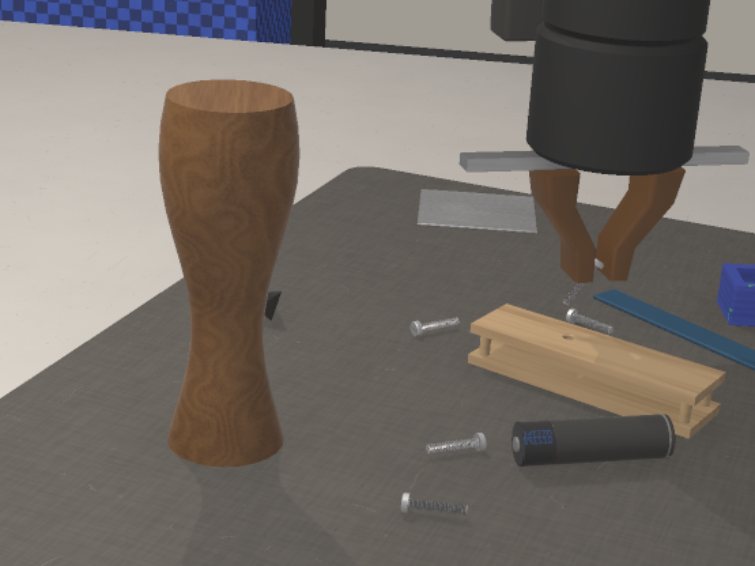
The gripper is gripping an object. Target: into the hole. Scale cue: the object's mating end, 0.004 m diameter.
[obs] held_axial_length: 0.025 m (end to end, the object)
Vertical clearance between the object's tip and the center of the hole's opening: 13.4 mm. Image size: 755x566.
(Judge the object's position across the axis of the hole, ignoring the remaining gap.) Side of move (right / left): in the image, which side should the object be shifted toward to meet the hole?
Right
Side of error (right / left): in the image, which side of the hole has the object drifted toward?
Left
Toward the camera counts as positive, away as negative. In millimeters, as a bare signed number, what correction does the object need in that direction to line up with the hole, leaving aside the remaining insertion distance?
7
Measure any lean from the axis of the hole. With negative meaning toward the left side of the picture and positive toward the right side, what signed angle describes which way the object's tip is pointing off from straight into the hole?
-29.5°
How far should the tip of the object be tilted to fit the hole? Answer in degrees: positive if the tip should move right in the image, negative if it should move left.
+29.5°
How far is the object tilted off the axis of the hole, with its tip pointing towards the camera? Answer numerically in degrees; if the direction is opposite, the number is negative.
18.7
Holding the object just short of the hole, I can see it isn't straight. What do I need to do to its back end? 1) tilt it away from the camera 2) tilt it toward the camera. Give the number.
2
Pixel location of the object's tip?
(566, 303)
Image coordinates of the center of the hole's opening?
(568, 337)
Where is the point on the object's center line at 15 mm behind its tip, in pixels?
(585, 277)
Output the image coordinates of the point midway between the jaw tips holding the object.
(593, 273)
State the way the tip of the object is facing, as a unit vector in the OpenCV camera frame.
[-0.58, 0.81, 0.12]
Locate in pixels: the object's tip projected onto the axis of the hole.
(571, 310)
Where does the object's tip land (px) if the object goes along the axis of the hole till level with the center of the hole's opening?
(563, 330)
